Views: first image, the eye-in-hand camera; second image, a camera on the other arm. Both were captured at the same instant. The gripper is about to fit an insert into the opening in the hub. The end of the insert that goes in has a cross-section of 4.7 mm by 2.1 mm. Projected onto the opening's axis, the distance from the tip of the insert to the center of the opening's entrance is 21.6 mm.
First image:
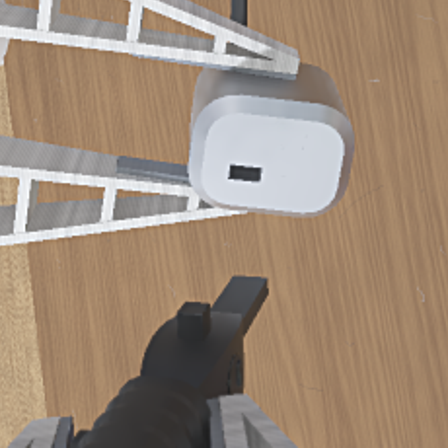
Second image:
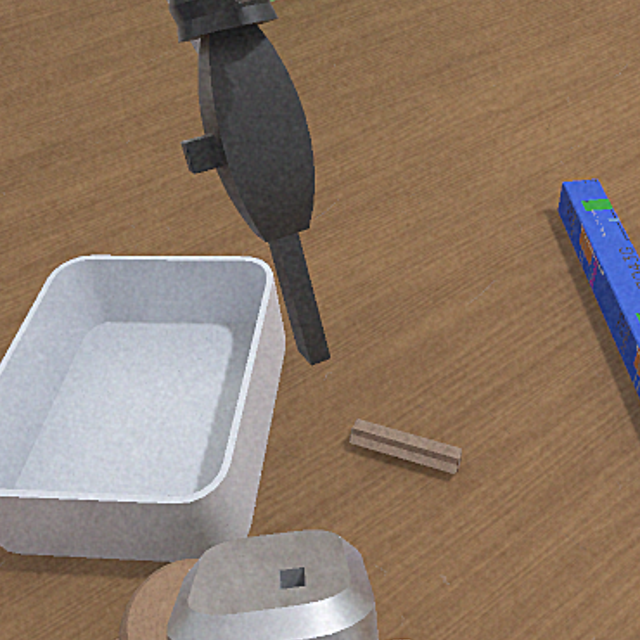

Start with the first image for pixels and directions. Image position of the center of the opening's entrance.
(245, 173)
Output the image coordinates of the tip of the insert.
(251, 284)
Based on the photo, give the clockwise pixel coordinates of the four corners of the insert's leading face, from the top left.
(233, 274), (268, 277), (269, 293), (234, 290)
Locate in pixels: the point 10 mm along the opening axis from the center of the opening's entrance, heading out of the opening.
(248, 208)
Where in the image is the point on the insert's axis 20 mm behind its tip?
(204, 358)
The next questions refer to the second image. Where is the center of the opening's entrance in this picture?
(292, 577)
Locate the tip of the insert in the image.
(314, 355)
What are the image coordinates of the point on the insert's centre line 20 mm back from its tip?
(263, 164)
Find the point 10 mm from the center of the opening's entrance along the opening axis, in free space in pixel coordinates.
(283, 475)
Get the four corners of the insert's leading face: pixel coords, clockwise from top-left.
(297, 351), (316, 344), (331, 359), (311, 366)
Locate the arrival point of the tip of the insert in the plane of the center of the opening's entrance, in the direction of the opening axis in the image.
(333, 570)
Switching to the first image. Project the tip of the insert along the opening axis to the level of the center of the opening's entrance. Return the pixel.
(244, 197)
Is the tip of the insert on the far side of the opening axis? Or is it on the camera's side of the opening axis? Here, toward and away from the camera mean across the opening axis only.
far side
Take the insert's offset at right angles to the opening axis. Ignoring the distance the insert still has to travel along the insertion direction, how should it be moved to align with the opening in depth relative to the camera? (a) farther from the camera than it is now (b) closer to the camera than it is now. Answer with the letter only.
b
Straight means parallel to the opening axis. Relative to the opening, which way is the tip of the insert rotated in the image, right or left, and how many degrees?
Right, 17 degrees
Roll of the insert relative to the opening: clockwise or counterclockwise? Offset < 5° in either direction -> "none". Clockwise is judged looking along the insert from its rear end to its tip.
counterclockwise
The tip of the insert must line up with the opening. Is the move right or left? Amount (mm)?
0 mm
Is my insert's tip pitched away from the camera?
Yes.
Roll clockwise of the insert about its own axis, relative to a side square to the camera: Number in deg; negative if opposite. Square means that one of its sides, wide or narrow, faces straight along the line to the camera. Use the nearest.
-34
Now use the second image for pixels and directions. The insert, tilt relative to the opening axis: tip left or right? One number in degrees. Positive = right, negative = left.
9
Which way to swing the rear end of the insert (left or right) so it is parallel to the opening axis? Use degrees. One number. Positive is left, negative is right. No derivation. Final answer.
-9
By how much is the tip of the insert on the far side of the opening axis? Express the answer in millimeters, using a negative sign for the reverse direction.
0
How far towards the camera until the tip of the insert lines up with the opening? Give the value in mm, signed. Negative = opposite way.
0
